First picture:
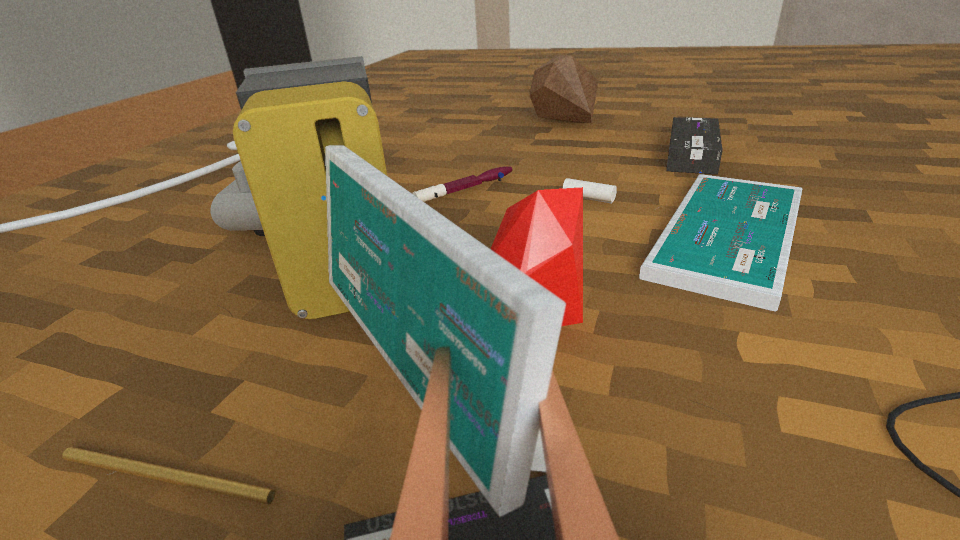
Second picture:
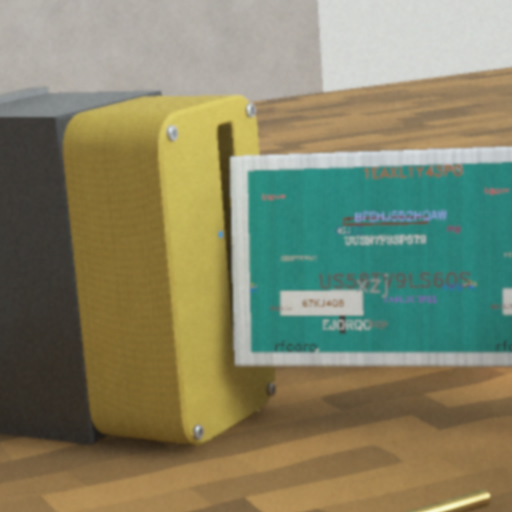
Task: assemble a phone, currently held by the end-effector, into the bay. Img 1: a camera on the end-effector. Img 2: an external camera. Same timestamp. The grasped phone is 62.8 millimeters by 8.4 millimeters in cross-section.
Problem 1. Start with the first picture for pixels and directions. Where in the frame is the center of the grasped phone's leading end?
[336, 218]

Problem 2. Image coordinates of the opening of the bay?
[343, 194]

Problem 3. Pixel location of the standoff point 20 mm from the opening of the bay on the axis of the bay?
[345, 213]

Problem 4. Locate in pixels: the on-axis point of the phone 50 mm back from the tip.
[383, 266]

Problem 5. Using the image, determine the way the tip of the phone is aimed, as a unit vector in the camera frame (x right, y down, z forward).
[-0.54, -0.42, 0.73]

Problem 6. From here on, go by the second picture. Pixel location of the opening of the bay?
[233, 228]

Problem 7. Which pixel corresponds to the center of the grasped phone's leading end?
[235, 261]

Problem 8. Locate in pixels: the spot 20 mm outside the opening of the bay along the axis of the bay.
[291, 230]

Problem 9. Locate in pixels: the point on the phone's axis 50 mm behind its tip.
[402, 259]

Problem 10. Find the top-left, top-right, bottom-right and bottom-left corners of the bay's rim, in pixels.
[216, 125], [233, 121], [249, 326], [233, 334]

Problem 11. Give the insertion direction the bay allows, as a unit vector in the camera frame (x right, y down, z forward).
[-0.84, -0.07, 0.54]

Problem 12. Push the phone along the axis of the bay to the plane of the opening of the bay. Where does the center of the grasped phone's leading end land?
[228, 261]

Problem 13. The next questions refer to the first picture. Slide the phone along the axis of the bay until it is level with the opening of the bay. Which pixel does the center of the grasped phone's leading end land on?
[336, 215]

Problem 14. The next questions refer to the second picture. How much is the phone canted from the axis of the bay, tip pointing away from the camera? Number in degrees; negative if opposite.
-17

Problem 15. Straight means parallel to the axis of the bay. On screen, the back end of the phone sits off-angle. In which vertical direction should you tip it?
Down

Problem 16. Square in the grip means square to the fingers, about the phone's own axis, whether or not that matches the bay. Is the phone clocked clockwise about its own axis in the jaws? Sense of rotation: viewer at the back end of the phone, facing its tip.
Yes

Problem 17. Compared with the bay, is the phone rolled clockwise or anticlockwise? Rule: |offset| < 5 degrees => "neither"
Clockwise

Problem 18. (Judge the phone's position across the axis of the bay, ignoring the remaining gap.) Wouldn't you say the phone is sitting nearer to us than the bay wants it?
Yes

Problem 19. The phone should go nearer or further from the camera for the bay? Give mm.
Further, 2.3 mm.
